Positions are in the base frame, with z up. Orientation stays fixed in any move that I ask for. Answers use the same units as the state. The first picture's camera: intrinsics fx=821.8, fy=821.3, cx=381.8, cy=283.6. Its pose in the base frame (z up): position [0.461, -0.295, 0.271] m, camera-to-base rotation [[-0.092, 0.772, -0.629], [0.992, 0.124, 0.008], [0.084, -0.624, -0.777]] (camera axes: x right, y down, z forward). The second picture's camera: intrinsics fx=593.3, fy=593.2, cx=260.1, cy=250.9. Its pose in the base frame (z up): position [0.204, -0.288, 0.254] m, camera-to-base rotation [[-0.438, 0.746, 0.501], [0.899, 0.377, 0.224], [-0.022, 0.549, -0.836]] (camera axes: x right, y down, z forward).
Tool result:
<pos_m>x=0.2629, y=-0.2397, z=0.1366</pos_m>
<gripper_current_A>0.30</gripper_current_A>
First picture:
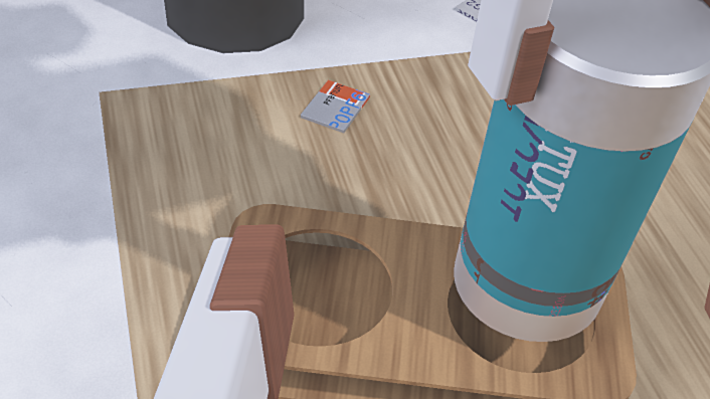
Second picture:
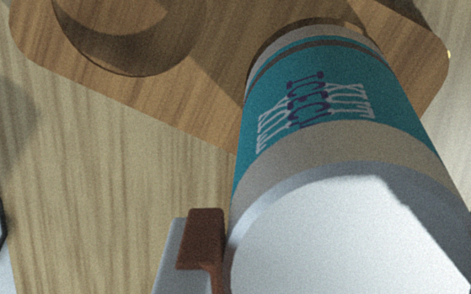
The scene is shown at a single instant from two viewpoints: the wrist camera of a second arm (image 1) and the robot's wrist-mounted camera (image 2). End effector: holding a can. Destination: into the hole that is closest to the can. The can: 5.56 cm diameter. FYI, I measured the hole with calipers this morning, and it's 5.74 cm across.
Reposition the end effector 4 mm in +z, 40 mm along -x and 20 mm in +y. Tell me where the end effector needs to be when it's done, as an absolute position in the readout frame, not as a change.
x=0.2229, y=-0.2197, z=0.1406
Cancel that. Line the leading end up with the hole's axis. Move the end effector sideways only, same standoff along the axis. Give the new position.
x=0.2645, y=-0.2388, z=0.1366
